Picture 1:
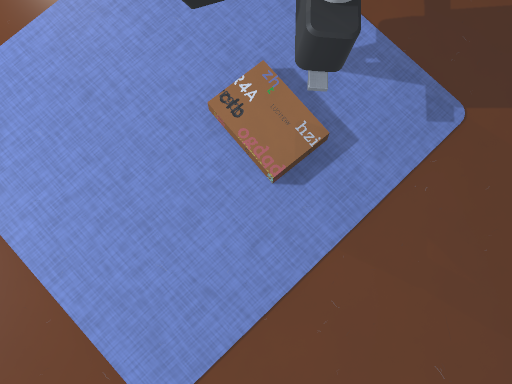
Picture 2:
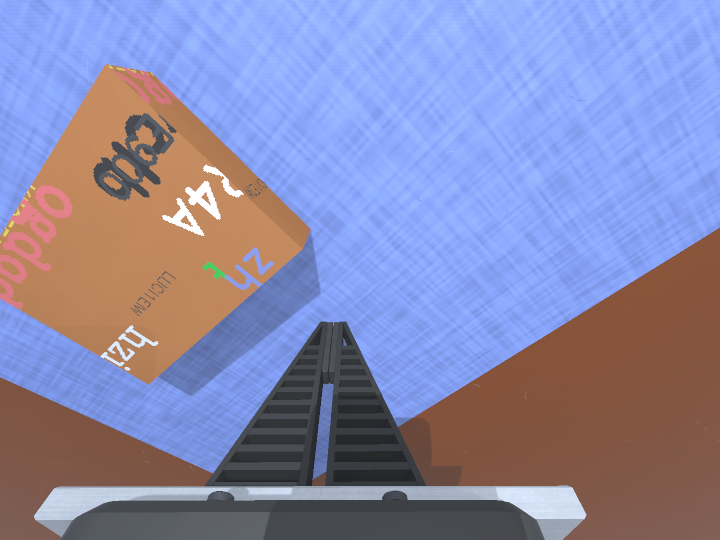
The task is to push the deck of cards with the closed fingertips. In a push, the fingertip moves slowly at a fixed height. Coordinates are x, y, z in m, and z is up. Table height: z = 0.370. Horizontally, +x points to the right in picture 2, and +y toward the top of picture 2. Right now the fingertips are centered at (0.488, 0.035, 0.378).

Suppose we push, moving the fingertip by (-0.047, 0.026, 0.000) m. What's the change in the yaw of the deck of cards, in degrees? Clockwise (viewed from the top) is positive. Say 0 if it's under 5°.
0

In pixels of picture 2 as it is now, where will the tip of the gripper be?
(197, 270)

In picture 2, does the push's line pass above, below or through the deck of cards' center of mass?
Through it
